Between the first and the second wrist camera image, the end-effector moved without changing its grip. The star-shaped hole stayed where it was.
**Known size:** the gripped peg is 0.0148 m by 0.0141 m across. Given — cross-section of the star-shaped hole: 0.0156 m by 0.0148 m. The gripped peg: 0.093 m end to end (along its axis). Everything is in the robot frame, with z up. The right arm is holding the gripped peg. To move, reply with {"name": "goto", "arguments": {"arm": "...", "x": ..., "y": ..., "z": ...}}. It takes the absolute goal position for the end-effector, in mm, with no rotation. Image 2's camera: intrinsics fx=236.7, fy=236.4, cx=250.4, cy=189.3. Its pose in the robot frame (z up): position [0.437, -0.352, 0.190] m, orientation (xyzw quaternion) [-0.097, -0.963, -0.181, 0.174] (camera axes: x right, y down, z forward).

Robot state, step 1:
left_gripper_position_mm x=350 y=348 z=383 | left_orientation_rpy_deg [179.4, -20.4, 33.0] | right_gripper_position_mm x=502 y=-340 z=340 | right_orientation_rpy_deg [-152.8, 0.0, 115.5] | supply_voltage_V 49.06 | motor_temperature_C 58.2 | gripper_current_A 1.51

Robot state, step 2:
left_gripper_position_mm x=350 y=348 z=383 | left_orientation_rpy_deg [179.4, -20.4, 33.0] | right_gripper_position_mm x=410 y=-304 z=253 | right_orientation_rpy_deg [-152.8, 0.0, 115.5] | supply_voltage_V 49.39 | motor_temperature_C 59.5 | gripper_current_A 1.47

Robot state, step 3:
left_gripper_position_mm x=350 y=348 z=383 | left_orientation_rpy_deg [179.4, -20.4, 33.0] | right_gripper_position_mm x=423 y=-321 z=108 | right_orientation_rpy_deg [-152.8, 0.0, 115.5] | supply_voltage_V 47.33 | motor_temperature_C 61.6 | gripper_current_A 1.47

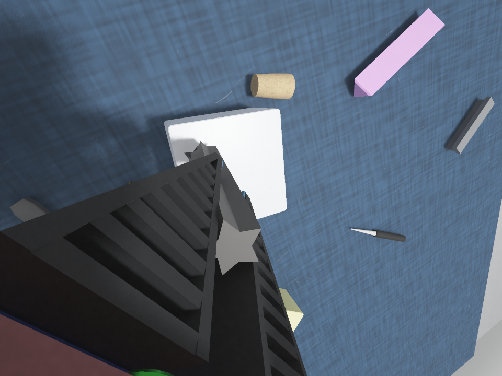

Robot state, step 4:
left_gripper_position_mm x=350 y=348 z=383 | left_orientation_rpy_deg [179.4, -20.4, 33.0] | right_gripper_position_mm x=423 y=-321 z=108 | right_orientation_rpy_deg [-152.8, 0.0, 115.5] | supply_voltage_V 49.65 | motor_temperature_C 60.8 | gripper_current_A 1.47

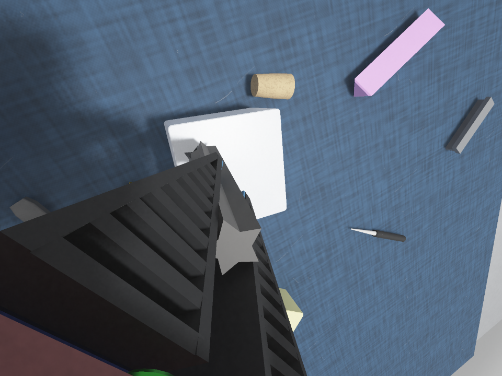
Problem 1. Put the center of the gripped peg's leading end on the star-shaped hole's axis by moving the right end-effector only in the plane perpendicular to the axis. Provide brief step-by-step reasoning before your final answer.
Now at x=423 y=-321 z=108
Move by x=4 y=4 z=0
x: 423 + 4 = 427
y: -321 + 4 = -317
z: 108 + 0 = 108
=> {"name": "goto", "arguments": {"arm": "right", "x": 427, "y": -317, "z": 108}}
